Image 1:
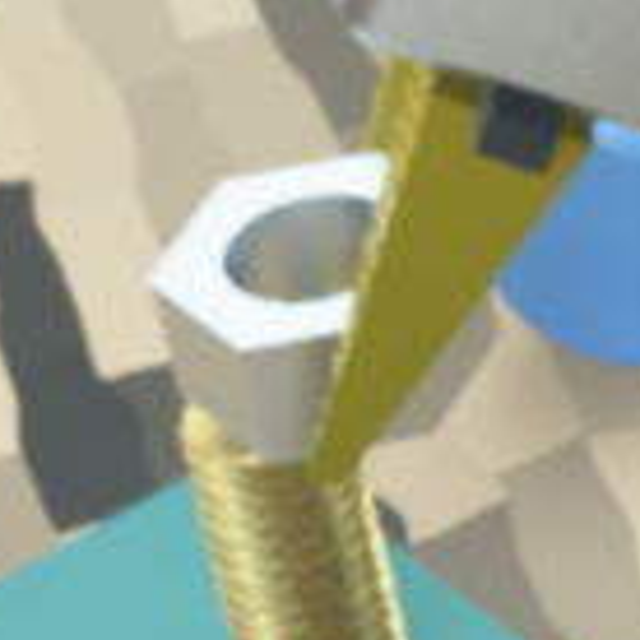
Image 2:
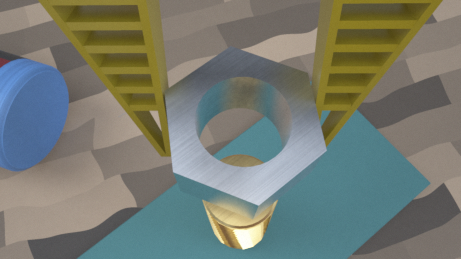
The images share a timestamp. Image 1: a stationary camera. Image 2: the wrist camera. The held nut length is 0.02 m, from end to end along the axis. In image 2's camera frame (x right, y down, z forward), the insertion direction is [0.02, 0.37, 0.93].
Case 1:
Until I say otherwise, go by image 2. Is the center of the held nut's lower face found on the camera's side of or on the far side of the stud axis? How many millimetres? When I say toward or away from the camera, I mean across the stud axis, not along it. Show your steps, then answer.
Image 2: lower end at x=240, y=146, stud at x=240, y=189
Image 1: lower end at x=341, y=366, stud at x=263, y=408
Let g be the gap along the axis, d the offset away from image 2's camera, and s the offset to the right in image 2
s ≈ 0.1 mm
In image 2 it looks 13.0 mm out along the axis: 0.23 g + 0.97 d = 13.0
In image 1 it looks 3.3 mm out along the axis: 0.82 g - 0.13 d - 0.56 s = 3.3
Solving: g = 6.0 mm, d = 12.0 mm
So: far side, 12.0 mm
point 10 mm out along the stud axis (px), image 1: x=249, y=350
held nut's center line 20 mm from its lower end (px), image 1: x=313, y=250
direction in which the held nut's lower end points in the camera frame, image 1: [0.09, 0.77, 0.64]
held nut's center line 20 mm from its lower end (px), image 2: x=243, y=120
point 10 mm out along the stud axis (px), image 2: x=240, y=181
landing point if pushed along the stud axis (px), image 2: x=240, y=152
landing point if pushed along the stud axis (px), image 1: x=348, y=401
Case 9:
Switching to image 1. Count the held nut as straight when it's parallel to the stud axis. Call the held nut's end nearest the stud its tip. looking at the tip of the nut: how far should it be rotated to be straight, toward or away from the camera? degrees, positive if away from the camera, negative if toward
-2°
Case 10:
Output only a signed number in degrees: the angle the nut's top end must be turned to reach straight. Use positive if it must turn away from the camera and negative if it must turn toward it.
2
